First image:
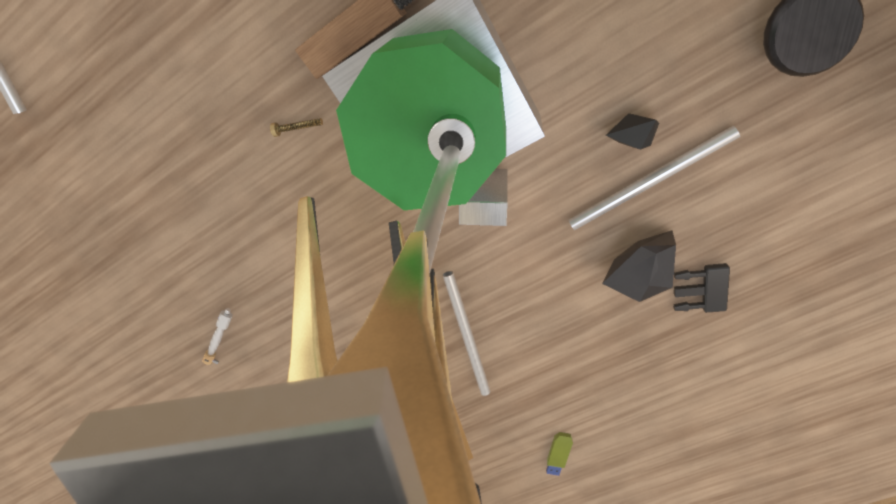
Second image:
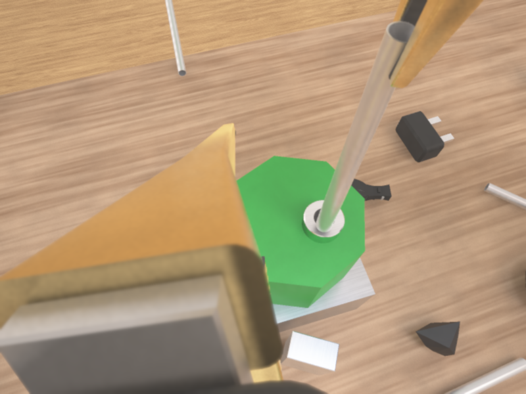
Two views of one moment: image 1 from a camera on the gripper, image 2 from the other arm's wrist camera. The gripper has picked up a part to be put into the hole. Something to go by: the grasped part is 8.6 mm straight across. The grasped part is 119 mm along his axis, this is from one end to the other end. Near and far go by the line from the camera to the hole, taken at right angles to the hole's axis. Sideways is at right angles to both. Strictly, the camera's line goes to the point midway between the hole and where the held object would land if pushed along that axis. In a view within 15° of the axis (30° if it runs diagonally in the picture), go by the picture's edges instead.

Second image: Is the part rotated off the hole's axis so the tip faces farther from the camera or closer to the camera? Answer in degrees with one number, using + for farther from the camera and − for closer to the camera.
-1.7
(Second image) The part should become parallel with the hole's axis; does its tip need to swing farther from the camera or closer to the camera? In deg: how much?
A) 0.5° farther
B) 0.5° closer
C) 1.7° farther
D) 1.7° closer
C
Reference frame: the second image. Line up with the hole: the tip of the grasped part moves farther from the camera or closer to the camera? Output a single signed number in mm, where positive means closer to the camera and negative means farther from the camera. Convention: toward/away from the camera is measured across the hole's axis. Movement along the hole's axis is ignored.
-4.9
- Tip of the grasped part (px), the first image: (451, 154)
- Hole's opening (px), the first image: (451, 142)
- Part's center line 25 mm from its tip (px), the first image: (446, 170)
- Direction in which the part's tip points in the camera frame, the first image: [0.10, -0.44, 0.89]
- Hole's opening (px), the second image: (324, 217)
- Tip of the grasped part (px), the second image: (323, 224)
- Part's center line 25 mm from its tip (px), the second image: (332, 202)
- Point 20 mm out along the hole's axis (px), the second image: (331, 201)
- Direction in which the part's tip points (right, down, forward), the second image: [-0.03, 0.49, 0.87]
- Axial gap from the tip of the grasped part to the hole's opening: 2.0 mm
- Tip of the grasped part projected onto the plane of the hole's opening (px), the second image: (323, 226)
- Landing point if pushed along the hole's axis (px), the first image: (451, 153)
